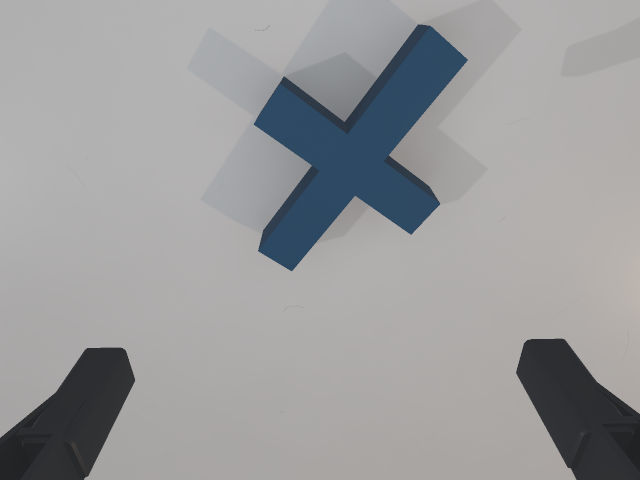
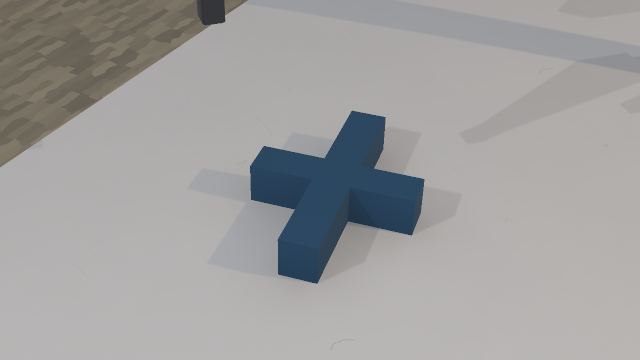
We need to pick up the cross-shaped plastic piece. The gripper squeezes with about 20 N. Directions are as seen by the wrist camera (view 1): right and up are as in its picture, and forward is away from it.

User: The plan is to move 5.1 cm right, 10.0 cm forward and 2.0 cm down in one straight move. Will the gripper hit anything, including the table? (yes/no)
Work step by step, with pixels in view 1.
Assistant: Path of the gripper's tip: (324, 360) to (425, 342)
Height above the table: 13.5 cm to 5.7 cm
Nothing is in the way.
Answer: no

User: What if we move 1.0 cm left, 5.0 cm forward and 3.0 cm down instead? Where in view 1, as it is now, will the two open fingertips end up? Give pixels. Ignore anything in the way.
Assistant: (163, 405) and (428, 400)

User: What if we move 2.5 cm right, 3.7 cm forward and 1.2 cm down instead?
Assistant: (251, 368) and (540, 362)

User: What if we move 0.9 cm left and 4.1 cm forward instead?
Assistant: (159, 330) and (439, 324)
